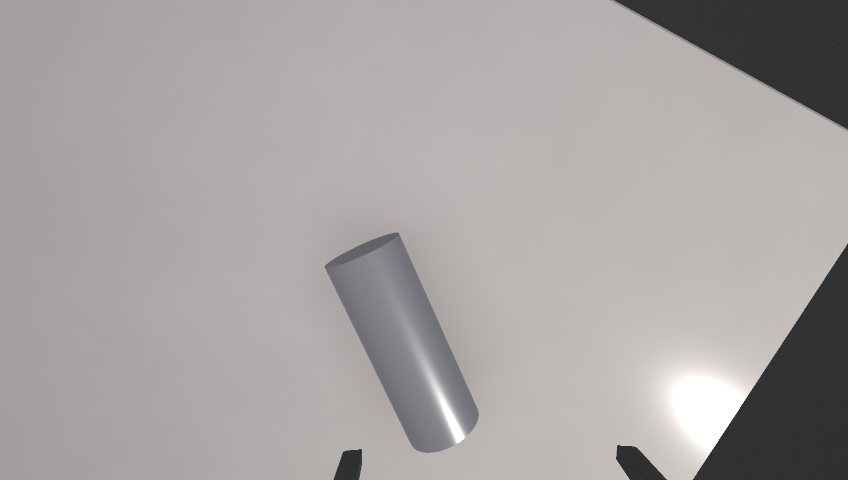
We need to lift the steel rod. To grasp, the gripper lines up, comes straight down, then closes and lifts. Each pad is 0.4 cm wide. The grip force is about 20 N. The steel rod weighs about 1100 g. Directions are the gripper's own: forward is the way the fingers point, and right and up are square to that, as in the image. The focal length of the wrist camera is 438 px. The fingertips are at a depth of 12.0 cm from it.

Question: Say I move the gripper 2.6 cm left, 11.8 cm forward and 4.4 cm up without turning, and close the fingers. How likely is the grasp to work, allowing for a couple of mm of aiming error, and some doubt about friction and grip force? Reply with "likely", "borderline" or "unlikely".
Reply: unlikely

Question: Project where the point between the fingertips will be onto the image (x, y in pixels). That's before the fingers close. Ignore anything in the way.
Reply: [404, 228]

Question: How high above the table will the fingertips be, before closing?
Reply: 1.4 cm

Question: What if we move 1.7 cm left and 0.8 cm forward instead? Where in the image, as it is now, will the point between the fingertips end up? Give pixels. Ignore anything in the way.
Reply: [428, 437]

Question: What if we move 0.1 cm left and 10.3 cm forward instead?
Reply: [454, 319]
